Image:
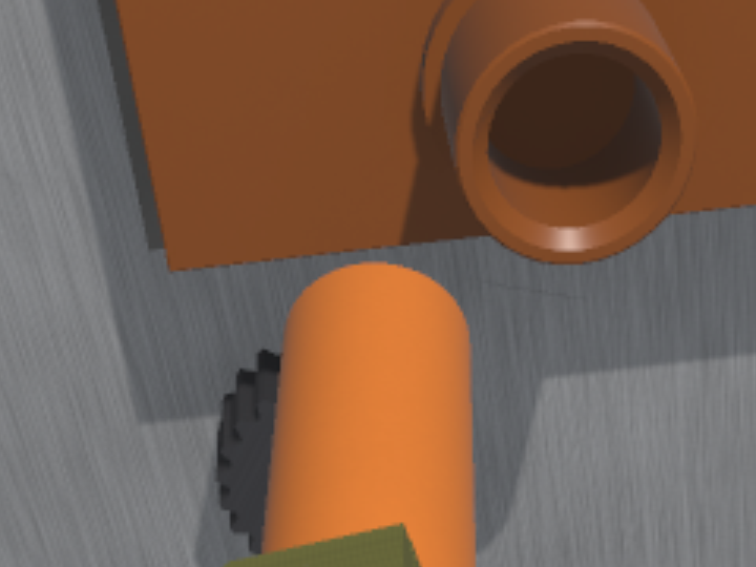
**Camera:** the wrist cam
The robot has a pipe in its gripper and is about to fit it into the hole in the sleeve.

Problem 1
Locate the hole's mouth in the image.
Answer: [576, 150]
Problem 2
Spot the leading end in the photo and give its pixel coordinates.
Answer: [376, 346]
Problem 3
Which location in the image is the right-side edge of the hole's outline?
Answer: [663, 127]
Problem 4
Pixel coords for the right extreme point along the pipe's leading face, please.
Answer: [467, 328]
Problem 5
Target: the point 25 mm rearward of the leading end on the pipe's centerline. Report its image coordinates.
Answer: [370, 509]
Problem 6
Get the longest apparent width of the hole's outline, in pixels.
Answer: 182 px
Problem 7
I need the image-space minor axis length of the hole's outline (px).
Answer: 167 px
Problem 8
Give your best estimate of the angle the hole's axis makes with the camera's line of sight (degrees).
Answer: 22°
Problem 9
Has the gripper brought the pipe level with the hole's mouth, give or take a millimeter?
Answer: No
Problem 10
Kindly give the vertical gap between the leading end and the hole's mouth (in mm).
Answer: 27 mm
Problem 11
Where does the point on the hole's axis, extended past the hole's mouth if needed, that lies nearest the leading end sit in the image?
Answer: [615, 255]
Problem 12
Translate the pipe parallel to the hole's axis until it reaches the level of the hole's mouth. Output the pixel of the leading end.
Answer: [364, 233]
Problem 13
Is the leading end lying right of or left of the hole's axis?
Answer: Left
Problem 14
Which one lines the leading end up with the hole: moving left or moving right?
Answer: Right
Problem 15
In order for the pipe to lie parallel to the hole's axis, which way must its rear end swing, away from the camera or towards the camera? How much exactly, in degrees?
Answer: Towards, 6°
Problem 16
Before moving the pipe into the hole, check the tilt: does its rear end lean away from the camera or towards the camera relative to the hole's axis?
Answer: Away
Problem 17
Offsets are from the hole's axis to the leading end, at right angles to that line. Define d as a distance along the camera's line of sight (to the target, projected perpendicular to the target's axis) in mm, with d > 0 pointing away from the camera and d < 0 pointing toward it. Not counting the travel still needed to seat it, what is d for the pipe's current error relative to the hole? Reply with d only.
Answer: 3
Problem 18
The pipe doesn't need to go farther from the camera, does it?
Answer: No, it doesn't.
